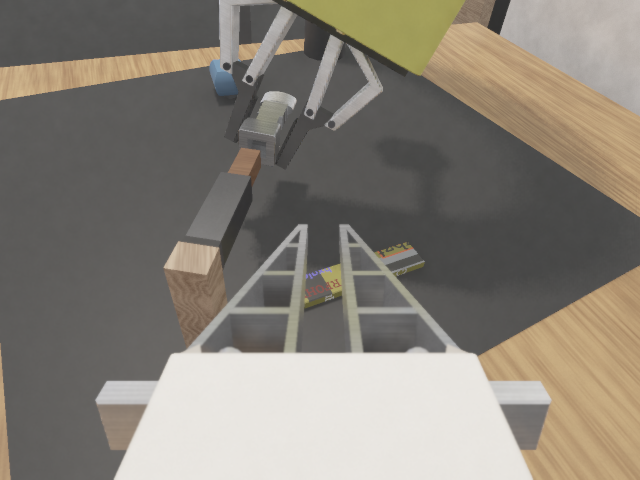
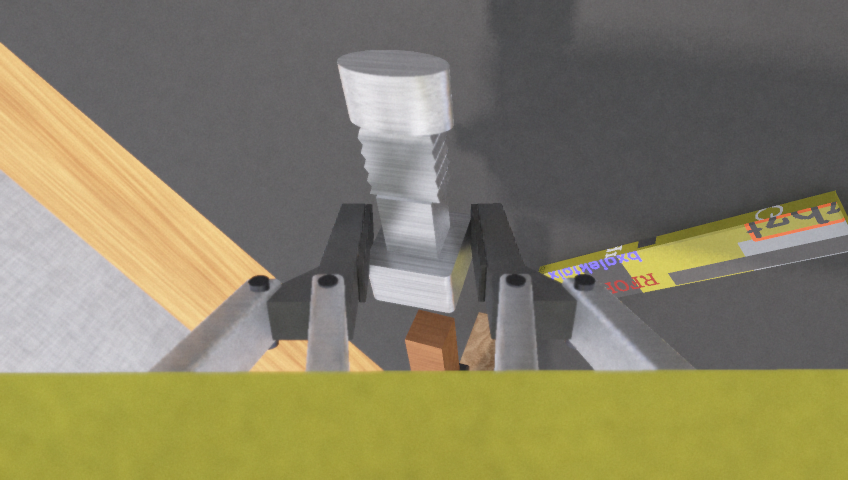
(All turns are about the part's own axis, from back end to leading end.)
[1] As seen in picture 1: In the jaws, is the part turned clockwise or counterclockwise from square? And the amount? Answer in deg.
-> 17 degrees counterclockwise
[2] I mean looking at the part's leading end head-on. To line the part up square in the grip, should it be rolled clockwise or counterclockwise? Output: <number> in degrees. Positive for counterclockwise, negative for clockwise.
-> -17
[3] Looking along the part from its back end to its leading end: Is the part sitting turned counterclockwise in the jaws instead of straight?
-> no
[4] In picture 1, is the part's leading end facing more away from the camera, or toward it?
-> toward
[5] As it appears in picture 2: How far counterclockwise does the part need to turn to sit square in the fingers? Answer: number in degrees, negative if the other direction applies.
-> +17
